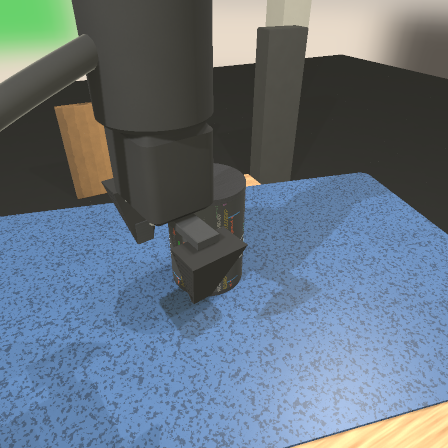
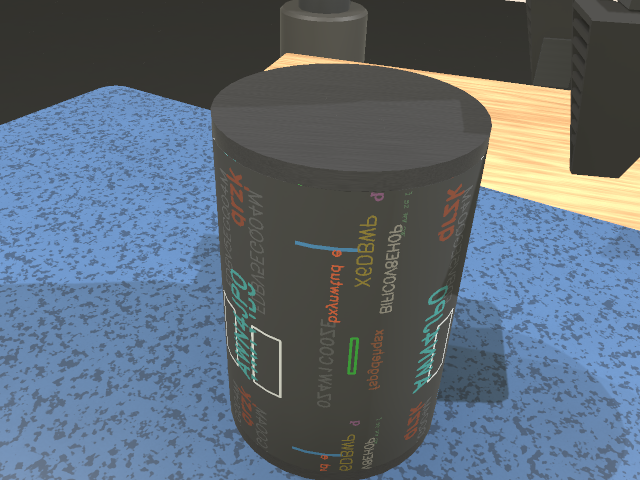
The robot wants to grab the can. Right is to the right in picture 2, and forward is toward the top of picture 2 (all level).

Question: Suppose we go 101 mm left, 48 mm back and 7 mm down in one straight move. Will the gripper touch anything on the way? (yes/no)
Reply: yes
